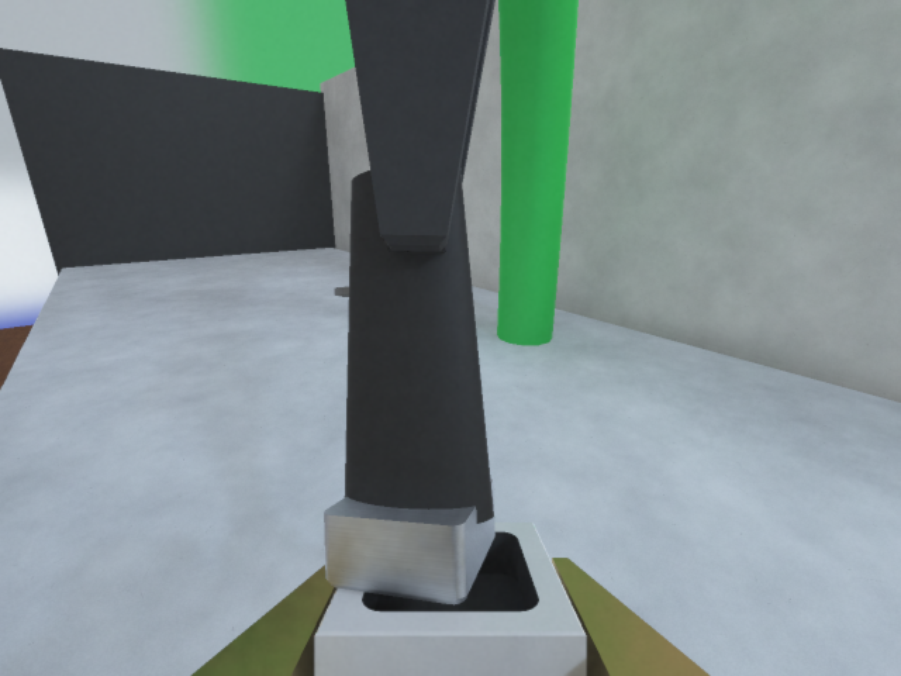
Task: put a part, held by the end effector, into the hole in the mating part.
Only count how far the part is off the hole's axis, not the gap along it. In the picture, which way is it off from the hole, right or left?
left

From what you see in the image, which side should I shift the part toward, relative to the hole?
The right

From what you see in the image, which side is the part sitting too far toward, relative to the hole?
The left

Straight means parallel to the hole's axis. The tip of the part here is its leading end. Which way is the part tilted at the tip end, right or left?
Right

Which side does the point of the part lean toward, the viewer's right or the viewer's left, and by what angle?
The viewer's right, 2°

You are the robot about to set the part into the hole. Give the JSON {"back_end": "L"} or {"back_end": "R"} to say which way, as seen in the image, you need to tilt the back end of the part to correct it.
{"back_end": "R"}

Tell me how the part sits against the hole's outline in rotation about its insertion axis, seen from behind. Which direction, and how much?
Clockwise, 17 degrees

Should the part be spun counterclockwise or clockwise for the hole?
Counterclockwise

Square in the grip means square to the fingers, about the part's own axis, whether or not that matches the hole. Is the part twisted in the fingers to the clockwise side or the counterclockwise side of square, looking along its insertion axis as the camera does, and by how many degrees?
the clockwise side, 17 degrees

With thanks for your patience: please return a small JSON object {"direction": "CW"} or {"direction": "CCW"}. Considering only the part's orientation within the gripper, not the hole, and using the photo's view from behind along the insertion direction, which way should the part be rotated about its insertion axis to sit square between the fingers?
{"direction": "CCW"}

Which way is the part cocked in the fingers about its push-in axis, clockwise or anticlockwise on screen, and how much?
clockwise, 17°
